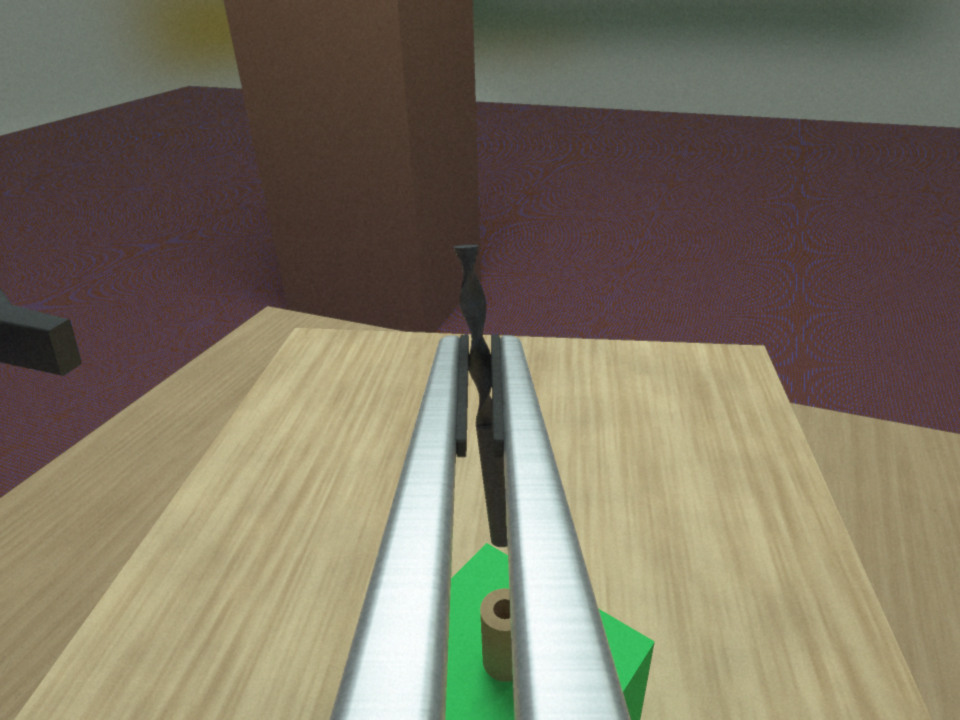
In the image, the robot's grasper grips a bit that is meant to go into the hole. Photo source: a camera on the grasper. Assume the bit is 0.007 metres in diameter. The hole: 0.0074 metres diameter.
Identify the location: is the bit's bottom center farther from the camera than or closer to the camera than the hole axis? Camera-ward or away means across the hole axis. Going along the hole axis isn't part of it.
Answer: farther
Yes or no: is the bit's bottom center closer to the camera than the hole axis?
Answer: no
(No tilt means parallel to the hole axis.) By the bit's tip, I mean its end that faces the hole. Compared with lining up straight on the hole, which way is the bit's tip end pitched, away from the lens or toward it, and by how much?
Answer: Toward the lens, 12°
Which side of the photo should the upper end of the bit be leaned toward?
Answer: The right.
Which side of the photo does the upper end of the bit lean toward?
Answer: The left.
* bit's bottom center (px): (502, 541)
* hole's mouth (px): (504, 609)
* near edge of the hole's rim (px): (505, 619)
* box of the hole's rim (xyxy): [493, 599, 516, 619]
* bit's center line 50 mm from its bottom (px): (483, 388)
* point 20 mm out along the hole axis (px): (504, 565)
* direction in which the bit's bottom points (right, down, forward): [0.12, 0.93, 0.35]
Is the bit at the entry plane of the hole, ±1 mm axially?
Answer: no
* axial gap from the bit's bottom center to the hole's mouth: 25.7 mm
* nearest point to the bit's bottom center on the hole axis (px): (504, 552)
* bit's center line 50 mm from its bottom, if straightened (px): (500, 406)
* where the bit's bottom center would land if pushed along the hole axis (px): (503, 597)
